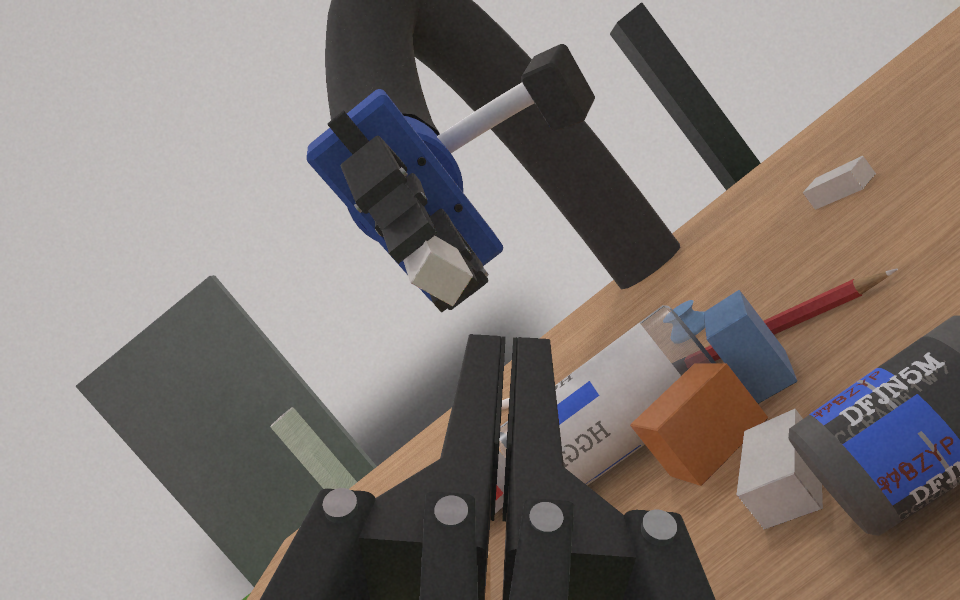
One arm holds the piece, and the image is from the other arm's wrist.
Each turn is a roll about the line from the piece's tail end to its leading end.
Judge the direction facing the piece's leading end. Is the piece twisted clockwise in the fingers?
no
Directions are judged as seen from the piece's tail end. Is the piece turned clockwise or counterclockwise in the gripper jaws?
clockwise
